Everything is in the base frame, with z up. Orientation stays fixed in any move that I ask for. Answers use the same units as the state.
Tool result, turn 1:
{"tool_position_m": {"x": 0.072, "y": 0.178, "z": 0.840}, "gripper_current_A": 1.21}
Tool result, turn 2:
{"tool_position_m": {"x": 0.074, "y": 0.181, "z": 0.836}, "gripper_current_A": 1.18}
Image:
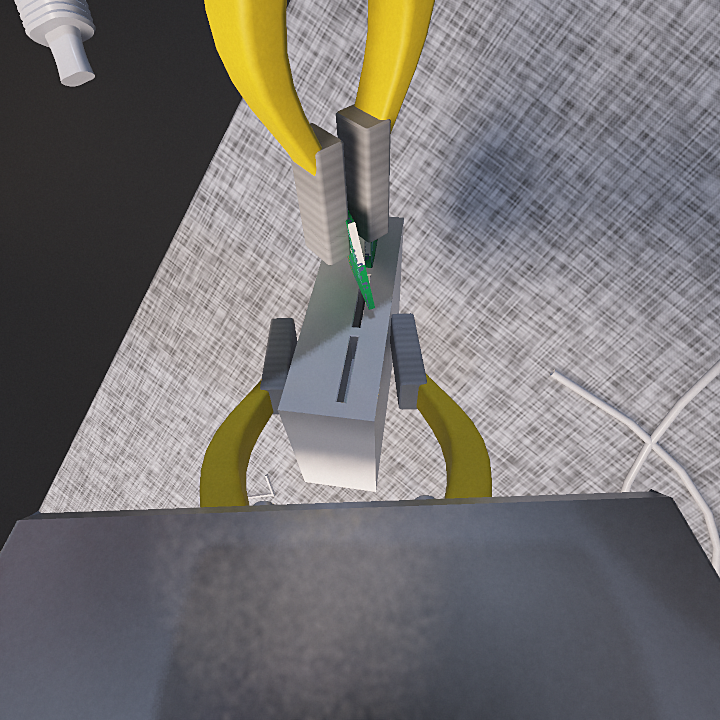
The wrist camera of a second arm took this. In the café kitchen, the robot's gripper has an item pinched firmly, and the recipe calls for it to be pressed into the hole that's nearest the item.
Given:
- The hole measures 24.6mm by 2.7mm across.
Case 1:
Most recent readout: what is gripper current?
1.18 A
